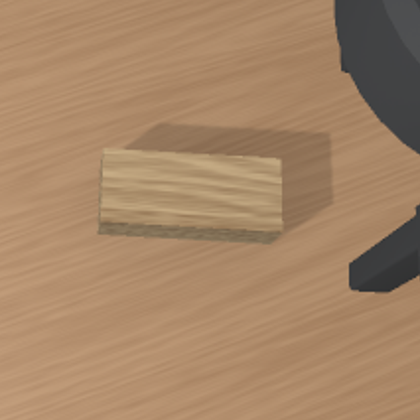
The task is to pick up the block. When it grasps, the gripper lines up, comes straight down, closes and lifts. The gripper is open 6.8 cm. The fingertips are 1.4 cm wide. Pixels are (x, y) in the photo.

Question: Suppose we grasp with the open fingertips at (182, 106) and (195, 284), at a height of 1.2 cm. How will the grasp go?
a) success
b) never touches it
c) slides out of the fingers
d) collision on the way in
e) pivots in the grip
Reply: a
